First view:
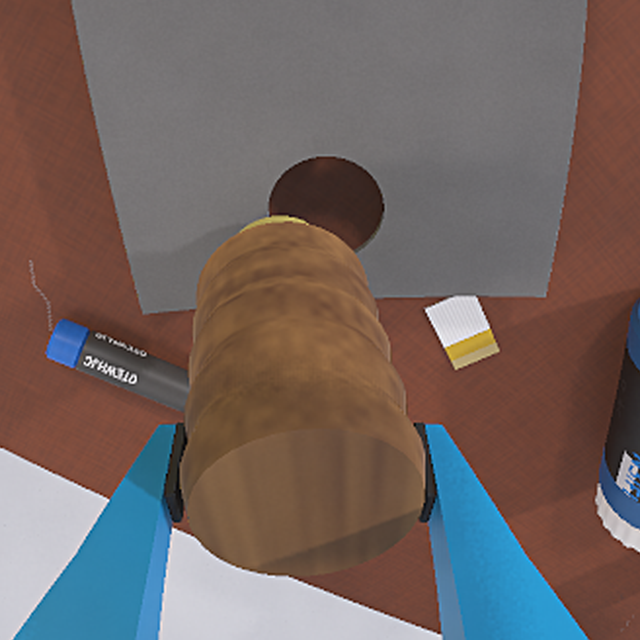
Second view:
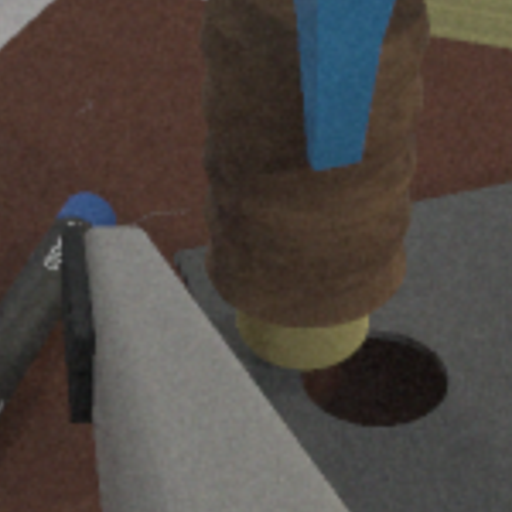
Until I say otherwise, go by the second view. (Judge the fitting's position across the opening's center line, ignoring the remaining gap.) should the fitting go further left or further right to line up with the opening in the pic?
further right
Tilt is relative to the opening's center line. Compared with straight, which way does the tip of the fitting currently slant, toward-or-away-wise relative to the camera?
Away from the camera
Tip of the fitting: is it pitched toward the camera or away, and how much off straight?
Away, 5°
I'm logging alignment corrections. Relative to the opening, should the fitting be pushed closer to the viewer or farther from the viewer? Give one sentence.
It should be pushed closer to the viewer.
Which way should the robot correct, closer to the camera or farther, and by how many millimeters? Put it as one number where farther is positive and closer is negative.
-7.4 mm
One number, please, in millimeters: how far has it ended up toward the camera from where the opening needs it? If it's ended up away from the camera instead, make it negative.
-7.4 mm
